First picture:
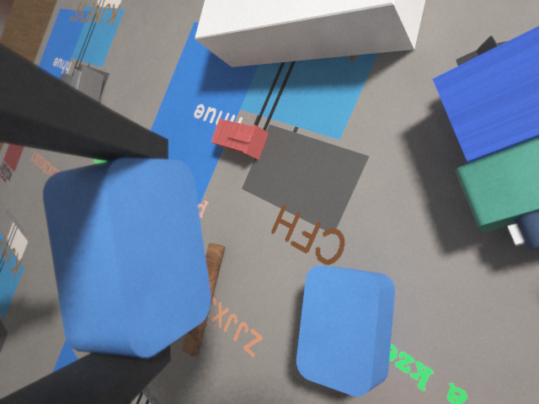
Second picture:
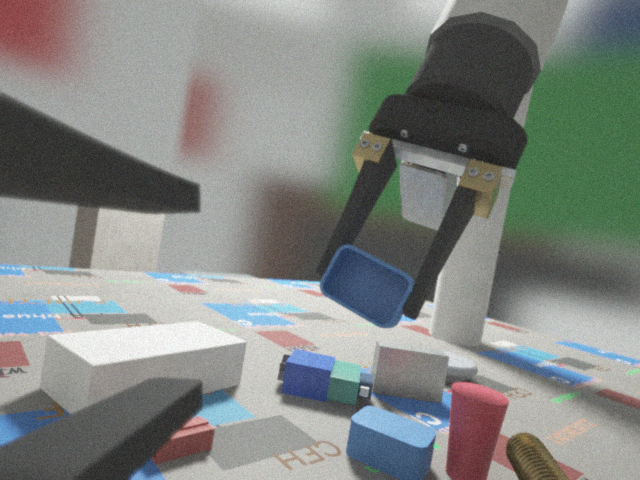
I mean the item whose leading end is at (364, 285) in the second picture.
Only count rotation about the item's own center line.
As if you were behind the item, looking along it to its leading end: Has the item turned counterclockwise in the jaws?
Yes
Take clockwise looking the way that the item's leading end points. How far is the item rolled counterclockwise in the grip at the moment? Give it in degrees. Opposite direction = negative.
6
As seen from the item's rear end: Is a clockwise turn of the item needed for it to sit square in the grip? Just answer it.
Yes
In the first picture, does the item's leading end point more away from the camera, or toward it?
Away
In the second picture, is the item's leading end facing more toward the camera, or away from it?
Toward
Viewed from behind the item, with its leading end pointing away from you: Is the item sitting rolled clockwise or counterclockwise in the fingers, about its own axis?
Counterclockwise
